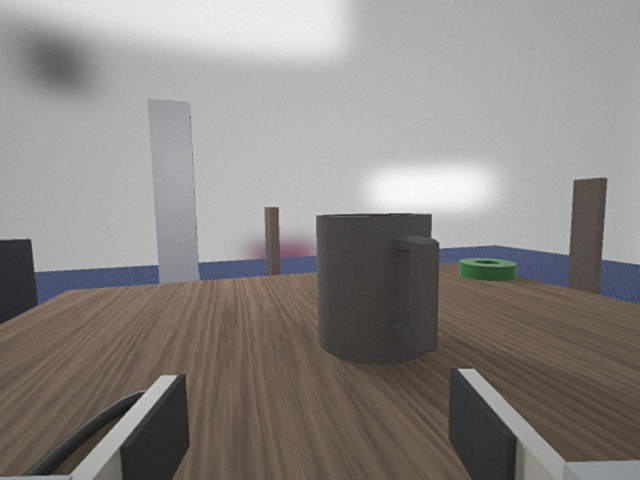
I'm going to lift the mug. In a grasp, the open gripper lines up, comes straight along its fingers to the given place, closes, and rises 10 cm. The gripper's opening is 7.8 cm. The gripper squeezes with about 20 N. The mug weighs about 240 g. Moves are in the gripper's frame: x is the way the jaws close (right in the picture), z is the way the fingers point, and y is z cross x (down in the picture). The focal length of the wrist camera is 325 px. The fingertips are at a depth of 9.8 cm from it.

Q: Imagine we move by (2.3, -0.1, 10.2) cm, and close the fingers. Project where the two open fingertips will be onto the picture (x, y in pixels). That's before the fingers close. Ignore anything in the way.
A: (291, 303) and (418, 301)

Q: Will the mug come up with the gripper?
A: No.

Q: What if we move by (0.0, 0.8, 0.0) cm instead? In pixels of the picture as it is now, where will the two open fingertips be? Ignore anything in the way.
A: (190, 435) and (447, 429)

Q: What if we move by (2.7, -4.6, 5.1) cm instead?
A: (287, 238) and (464, 235)

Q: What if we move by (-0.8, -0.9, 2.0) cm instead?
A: (185, 351) and (404, 346)

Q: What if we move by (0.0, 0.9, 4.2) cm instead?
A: (227, 368) and (408, 364)

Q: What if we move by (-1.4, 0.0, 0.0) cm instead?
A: (141, 410) and (402, 404)

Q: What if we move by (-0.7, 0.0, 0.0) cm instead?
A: (165, 410) and (426, 403)

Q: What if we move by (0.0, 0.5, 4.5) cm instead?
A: (229, 357) and (406, 353)
